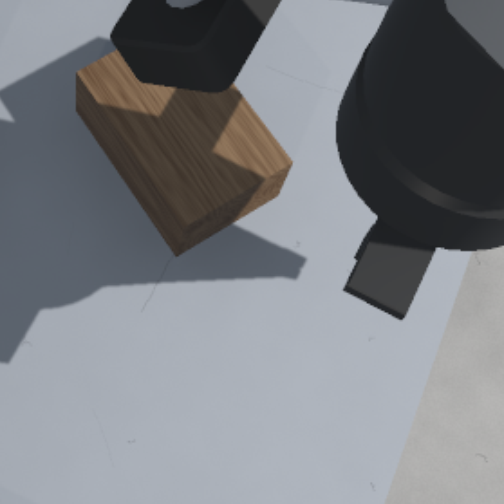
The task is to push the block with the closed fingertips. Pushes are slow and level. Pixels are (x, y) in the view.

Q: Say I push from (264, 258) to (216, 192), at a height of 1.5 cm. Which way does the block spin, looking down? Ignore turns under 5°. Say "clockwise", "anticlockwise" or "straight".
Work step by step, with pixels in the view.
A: In the view, it goes mostly up.
The center of mass is at (178, 134). Projected to the push's height, it's at (177, 138).
The push's line passes through the center of mass.
Pushing up, through the center of mass, slides it with almost no turn.
Answer: straight
